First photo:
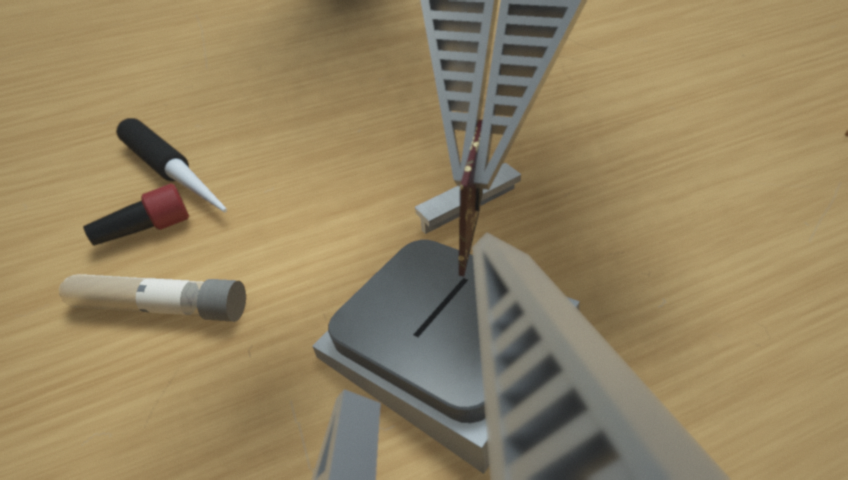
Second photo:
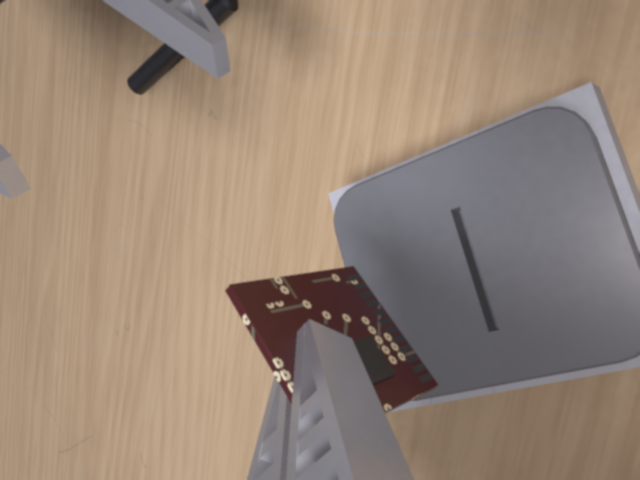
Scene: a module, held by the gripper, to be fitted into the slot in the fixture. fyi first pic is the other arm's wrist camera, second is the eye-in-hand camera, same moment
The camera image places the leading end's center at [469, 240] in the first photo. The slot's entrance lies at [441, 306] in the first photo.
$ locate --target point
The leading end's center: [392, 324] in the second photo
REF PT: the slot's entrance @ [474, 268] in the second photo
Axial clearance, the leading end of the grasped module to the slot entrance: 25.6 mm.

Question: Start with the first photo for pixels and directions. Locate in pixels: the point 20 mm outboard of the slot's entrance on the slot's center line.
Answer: [431, 259]

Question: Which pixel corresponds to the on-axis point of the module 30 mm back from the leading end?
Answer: [473, 152]

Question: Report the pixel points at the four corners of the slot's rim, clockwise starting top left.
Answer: [463, 277], [468, 279], [418, 337], [412, 335]

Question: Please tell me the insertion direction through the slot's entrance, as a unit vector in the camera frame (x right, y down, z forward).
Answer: [0.18, 0.75, 0.63]

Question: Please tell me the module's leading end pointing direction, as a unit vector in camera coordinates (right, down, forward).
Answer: [0.04, 0.70, 0.72]

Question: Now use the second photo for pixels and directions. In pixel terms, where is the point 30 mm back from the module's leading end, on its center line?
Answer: [273, 360]

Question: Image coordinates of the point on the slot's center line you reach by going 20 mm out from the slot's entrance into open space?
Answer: [441, 272]

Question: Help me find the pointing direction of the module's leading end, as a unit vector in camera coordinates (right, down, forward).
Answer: [0.65, -0.06, 0.75]

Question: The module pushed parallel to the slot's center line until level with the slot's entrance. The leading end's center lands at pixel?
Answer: [441, 310]

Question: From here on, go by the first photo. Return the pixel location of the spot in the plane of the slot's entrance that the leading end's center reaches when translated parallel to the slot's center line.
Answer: [479, 303]

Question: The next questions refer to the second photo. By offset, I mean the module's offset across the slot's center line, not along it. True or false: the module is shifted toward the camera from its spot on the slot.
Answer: False

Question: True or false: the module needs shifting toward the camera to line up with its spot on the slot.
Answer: True

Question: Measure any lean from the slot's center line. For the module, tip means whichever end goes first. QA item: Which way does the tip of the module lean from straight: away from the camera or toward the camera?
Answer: The tip leans 10° toward the camera.

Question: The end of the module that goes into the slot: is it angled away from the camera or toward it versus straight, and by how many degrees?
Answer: Toward the camera, 10°

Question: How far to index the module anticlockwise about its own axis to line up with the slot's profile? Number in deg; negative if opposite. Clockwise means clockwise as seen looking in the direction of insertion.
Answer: -24

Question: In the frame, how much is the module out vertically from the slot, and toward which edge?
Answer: 7.3 mm, toward the bottom edge

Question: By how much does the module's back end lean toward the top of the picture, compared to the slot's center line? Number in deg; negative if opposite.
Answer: -1

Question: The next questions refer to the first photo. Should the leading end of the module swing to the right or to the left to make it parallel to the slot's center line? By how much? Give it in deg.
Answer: right, 7°

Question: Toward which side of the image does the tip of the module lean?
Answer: Left
